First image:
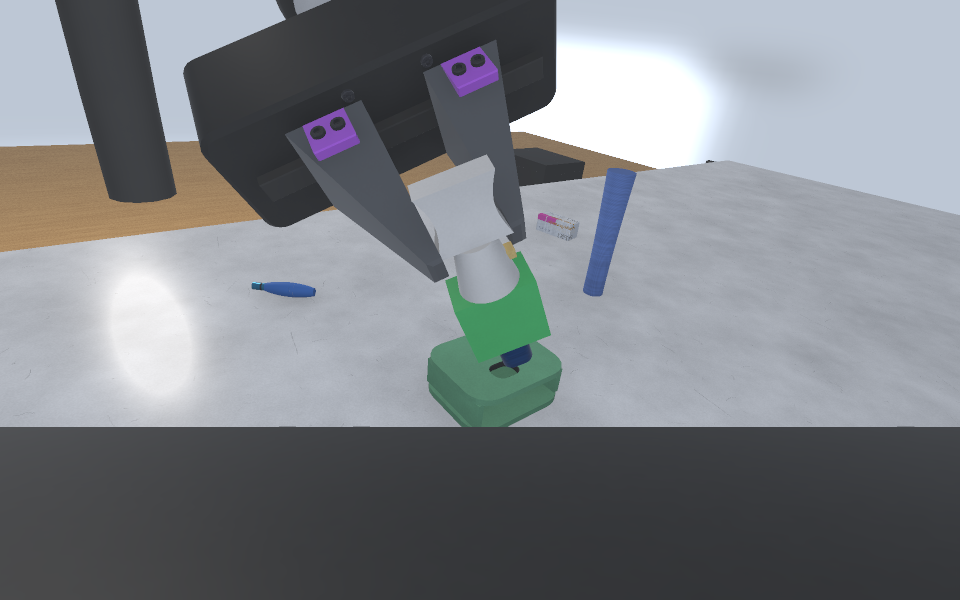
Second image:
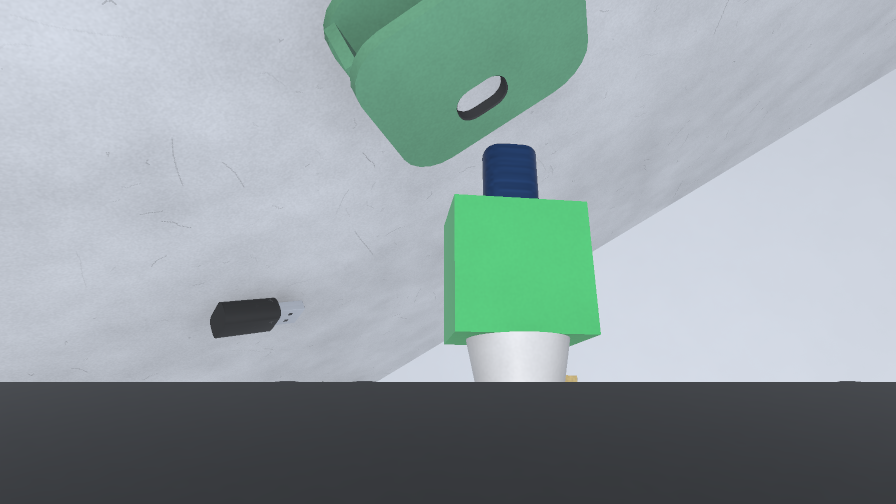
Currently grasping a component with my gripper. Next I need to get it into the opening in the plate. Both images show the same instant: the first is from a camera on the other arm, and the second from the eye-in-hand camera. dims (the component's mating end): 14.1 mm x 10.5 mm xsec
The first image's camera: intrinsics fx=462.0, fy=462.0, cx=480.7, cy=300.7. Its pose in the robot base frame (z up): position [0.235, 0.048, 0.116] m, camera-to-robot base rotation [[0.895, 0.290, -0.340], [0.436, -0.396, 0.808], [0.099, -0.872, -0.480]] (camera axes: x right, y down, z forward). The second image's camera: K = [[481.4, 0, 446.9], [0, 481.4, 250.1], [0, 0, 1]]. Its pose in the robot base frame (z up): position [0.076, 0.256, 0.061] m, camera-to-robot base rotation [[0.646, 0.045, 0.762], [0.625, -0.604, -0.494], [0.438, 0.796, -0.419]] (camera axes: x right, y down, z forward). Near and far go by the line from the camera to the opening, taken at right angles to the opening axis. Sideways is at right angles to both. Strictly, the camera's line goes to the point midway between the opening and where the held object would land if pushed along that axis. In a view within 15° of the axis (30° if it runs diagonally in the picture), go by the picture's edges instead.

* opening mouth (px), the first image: (504, 369)
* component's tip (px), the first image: (517, 356)
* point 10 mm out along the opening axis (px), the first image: (506, 352)
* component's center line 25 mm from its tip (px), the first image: (504, 322)
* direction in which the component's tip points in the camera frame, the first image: [0.27, 0.67, 0.69]
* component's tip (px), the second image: (508, 153)
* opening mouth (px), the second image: (482, 98)
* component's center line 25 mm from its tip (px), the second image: (512, 240)
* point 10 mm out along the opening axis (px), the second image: (500, 124)
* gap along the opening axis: 13 mm
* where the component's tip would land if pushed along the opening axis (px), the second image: (485, 119)
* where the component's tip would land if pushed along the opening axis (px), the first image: (513, 379)
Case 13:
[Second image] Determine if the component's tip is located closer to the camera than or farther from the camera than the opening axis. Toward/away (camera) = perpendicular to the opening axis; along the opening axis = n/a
farther
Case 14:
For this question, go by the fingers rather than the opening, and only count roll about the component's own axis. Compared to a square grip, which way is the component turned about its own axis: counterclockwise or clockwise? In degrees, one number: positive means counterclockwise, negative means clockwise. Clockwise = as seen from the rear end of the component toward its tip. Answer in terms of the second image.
-7
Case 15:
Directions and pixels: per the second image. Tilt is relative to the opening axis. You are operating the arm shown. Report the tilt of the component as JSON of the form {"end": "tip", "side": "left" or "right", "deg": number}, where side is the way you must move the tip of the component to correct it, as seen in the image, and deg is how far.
{"end": "tip", "side": "left", "deg": 27}
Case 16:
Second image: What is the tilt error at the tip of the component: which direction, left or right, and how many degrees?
Right, 27°
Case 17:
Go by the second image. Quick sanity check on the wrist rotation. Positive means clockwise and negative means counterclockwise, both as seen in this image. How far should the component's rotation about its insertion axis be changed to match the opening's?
-25°
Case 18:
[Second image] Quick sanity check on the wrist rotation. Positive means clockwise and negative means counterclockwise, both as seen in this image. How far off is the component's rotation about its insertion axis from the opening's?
25°
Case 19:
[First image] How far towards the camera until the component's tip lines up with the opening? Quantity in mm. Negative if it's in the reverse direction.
-7
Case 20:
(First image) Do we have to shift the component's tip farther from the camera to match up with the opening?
yes
